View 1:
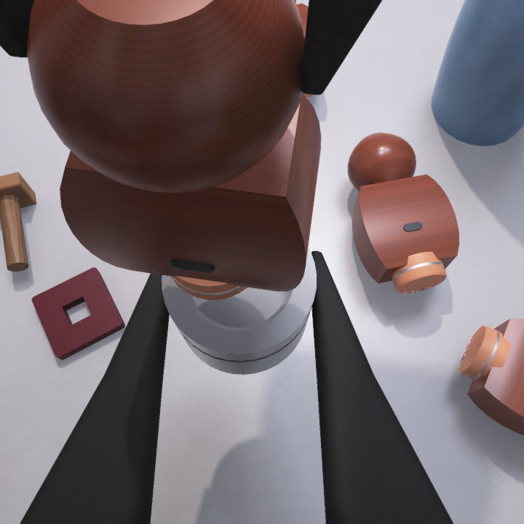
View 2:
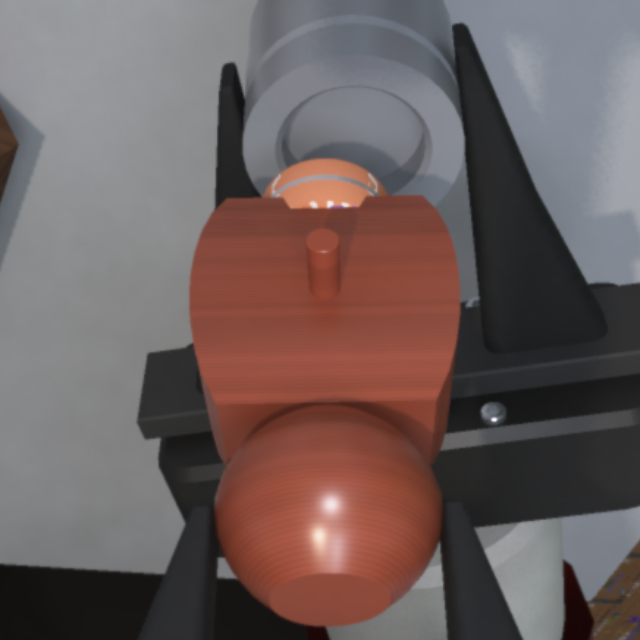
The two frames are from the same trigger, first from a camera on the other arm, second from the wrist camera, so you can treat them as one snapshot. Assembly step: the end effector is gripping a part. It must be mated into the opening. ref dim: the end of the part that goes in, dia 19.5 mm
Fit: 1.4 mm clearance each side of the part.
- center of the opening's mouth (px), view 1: (239, 277)
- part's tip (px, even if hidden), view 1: (215, 254)
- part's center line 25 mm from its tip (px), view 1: (201, 193)
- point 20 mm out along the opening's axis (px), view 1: (234, 240)
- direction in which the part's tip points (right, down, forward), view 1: [0.00, 0.37, 0.93]
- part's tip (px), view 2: (326, 208)
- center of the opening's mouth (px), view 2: (353, 153)
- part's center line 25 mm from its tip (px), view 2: (327, 338)
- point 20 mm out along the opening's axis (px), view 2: (356, 248)
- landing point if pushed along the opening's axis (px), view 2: (325, 154)
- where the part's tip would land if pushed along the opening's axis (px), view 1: (219, 274)
